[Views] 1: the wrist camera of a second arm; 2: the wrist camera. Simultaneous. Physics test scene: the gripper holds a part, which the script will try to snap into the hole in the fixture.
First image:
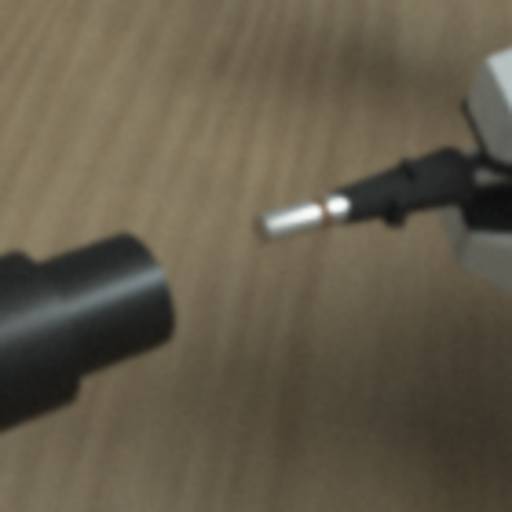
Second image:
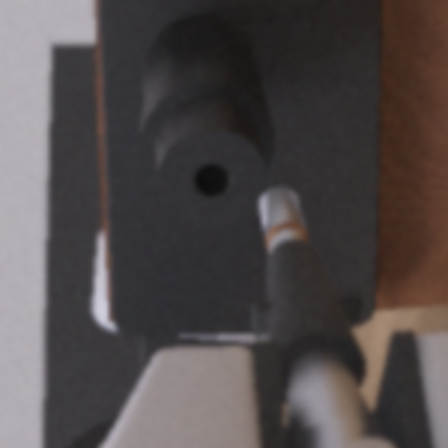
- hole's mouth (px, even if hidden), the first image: (140, 289)
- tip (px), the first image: (261, 230)
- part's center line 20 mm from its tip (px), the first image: (392, 192)
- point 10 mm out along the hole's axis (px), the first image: (216, 260)
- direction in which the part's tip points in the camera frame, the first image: [-0.92, 0.21, -0.32]
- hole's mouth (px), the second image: (212, 180)
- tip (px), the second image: (278, 203)
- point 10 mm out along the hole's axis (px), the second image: (215, 214)
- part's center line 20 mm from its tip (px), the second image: (302, 307)
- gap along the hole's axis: 22 mm
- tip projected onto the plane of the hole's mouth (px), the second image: (262, 129)
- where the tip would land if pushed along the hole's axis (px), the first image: (106, 287)
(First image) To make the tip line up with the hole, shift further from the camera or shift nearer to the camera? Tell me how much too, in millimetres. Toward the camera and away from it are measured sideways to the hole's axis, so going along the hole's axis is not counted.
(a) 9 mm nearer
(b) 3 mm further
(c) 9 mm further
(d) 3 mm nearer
a
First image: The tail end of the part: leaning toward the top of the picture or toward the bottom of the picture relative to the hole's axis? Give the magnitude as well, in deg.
down, 4 degrees
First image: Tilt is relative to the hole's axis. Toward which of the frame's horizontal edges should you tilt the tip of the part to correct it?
Toward the bottom edge
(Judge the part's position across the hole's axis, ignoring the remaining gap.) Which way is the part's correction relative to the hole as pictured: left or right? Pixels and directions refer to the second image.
Left
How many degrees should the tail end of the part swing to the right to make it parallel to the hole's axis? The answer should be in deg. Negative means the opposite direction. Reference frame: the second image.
0
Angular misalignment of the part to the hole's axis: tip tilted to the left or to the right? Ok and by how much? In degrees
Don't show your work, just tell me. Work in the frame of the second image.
0 degrees
